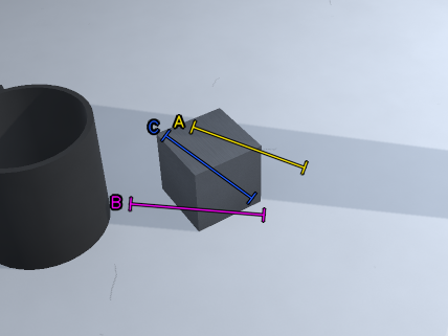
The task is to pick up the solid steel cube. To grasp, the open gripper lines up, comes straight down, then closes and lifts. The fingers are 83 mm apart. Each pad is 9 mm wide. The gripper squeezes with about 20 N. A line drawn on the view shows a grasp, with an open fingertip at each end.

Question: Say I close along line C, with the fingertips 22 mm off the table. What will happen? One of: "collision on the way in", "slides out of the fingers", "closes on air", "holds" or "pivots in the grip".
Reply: holds
